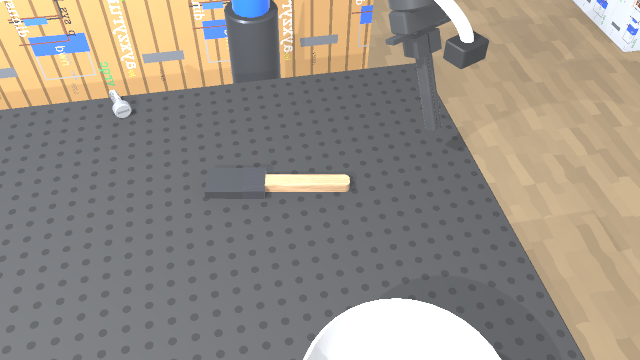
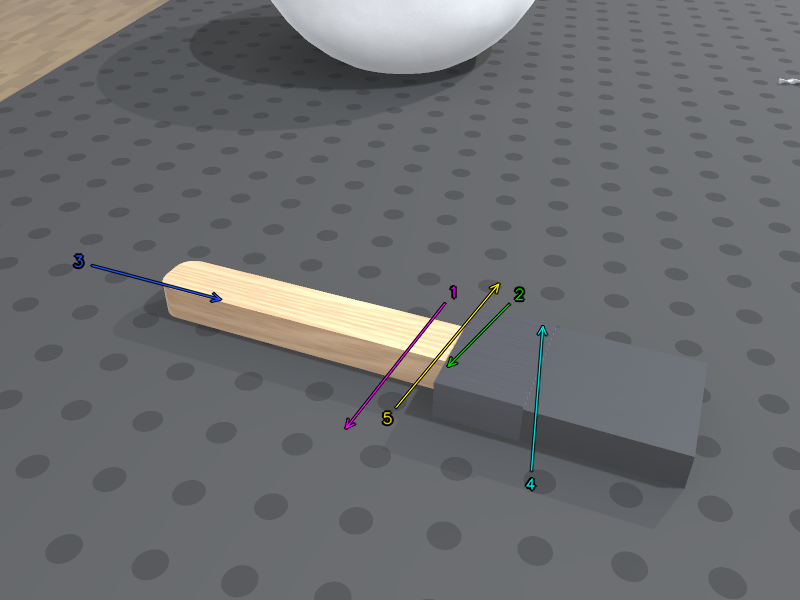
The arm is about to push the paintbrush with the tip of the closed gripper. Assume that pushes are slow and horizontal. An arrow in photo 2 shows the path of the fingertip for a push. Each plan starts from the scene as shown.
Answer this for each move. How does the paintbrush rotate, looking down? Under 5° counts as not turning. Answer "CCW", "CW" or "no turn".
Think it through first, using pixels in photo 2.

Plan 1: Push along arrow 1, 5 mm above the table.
Center of mass: (452, 357)
Path: (444, 303) to (346, 427)
Looking along the push, its line passes 14 mm right of the center of mass.
Pushing on the right turns it counterclockwise.
Answer: CCW

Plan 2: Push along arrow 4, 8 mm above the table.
Center of mass: (452, 357)
Path: (531, 470) to (542, 326)
Looking along the push, its line passes 26 mm right of the center of mass.
Pushing on the right turns it counterclockwise.
Answer: CCW
